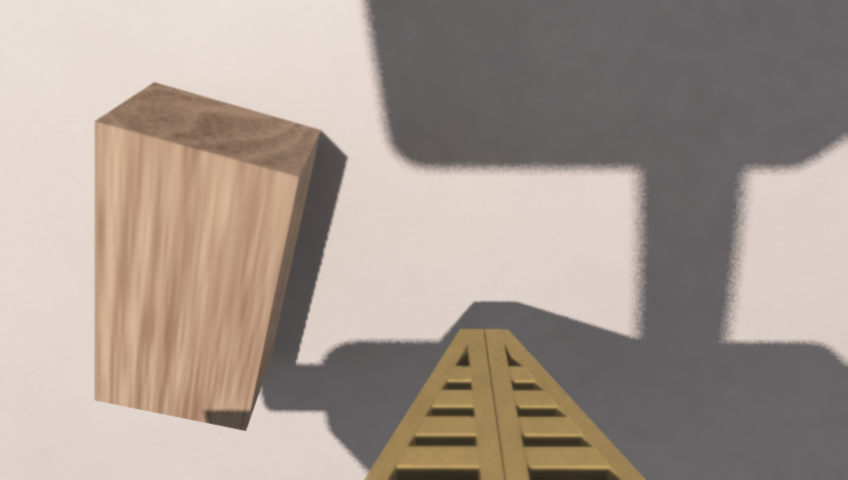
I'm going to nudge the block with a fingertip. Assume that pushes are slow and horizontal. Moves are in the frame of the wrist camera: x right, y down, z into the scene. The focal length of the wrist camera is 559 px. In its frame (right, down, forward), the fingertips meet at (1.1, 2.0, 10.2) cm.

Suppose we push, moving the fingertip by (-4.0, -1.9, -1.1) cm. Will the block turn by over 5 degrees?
Yes

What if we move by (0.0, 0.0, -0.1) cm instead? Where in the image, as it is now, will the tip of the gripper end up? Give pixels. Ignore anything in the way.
(483, 351)
